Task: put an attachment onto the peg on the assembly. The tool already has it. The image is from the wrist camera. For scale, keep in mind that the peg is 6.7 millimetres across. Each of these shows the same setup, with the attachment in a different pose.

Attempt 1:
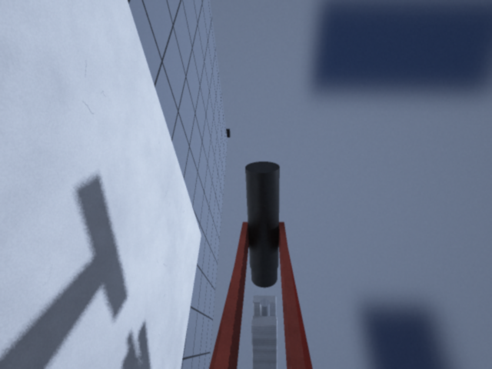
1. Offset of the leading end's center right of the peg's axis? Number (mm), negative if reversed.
0.0
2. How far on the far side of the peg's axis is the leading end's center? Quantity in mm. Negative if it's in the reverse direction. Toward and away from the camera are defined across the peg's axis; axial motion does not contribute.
0.0
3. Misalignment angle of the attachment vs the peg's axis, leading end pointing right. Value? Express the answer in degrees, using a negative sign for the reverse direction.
0
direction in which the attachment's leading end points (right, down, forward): [0.03, 0.91, 0.41]
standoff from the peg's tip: 21.6 mm

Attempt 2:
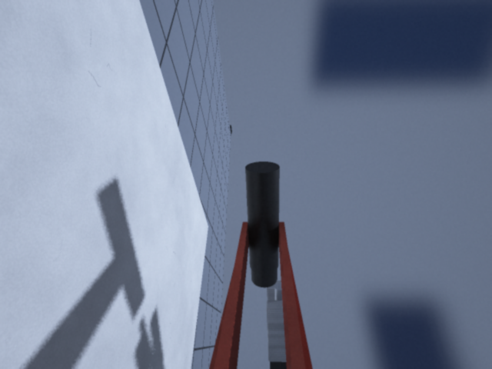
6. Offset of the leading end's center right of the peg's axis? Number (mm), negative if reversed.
-9.8
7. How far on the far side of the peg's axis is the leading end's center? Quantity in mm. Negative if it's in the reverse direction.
-0.7
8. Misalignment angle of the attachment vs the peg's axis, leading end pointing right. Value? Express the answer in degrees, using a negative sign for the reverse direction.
-1
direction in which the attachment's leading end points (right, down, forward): [0.03, 0.91, 0.41]
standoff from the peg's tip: 7.9 mm

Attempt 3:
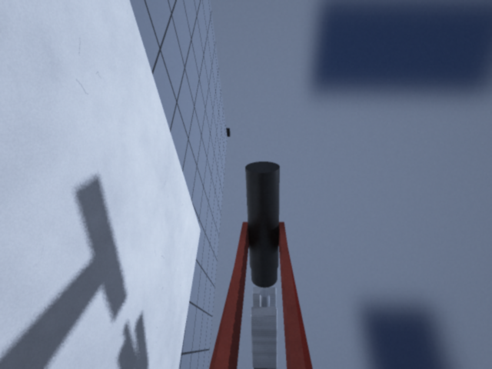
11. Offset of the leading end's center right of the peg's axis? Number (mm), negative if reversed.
0.0
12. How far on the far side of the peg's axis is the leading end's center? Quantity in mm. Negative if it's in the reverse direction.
0.2
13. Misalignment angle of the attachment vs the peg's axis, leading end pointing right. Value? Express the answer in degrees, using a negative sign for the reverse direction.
0
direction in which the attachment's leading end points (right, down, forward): [0.03, 0.91, 0.41]
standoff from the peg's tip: 12.7 mm

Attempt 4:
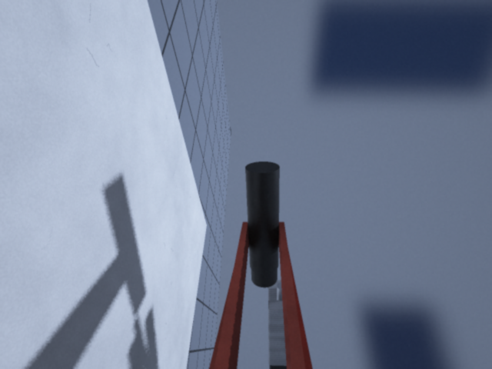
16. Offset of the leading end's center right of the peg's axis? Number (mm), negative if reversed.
-11.5
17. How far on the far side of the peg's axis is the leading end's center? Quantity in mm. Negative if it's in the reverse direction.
4.8
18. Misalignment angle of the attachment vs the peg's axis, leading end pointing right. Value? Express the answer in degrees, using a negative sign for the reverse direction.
0
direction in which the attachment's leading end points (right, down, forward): [0.03, 0.91, 0.41]
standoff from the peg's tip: 1.5 mm
